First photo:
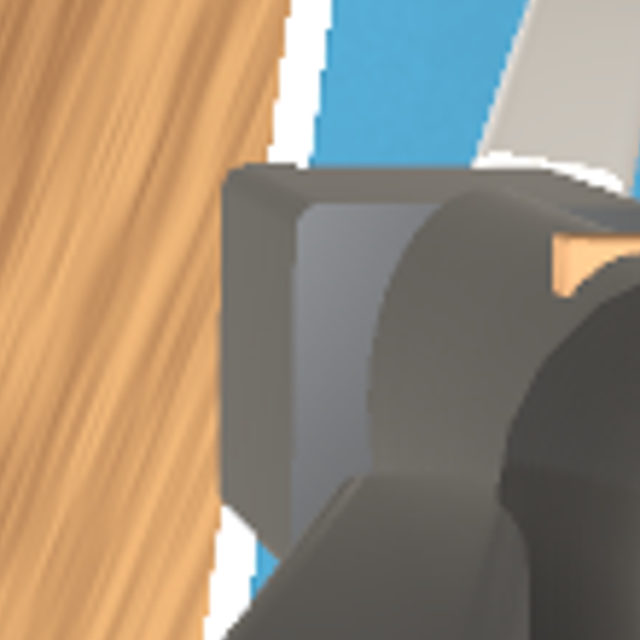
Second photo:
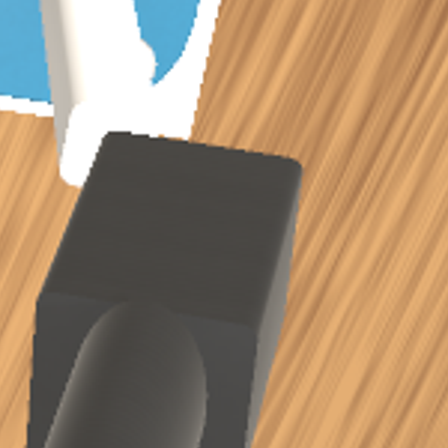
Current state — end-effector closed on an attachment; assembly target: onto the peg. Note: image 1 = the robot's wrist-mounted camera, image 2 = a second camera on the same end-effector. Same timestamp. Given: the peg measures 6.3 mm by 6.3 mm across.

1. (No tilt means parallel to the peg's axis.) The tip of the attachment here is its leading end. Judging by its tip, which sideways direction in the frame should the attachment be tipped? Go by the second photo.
Left
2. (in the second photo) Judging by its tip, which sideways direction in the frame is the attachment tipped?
Right
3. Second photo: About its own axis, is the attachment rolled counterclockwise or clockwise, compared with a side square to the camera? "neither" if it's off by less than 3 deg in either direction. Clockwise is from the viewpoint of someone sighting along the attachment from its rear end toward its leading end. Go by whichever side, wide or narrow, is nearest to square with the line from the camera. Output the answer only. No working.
counterclockwise
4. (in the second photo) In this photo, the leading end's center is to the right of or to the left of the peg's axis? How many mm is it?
4.5 mm right
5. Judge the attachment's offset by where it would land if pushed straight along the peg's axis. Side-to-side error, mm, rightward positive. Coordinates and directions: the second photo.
4.5 mm
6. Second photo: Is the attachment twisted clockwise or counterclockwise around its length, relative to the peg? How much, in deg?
7 deg counterclockwise
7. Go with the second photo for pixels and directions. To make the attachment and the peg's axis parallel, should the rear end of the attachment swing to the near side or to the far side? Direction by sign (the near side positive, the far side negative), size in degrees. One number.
5
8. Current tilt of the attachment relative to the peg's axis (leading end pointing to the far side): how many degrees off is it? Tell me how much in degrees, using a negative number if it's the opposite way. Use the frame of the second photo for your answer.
-5
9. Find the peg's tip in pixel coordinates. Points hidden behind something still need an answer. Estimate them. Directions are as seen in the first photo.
(537, 246)
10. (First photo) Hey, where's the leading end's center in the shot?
(392, 339)
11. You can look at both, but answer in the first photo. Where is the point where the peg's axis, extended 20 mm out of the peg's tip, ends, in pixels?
(503, 376)
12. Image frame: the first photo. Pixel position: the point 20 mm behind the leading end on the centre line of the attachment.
(488, 399)
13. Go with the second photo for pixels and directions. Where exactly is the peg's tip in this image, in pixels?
(110, 155)
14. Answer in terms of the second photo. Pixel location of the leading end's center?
(194, 227)
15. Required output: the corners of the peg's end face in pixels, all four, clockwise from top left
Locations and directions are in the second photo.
(89, 126), (143, 134), (132, 185), (78, 176)
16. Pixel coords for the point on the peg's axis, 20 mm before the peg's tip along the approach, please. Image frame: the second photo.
(130, 276)
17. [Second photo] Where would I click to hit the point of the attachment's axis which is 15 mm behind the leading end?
(152, 356)
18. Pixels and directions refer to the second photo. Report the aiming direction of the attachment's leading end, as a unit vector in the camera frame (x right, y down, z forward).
[0.26, -0.50, 0.83]
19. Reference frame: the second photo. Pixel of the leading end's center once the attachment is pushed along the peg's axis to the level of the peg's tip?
(176, 150)
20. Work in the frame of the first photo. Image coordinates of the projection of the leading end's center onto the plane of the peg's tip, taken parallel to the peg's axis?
(422, 255)
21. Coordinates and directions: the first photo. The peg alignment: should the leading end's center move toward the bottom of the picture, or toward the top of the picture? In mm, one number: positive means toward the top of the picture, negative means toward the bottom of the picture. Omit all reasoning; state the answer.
0.4
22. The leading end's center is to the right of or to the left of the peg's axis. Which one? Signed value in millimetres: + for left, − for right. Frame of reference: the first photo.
4.5
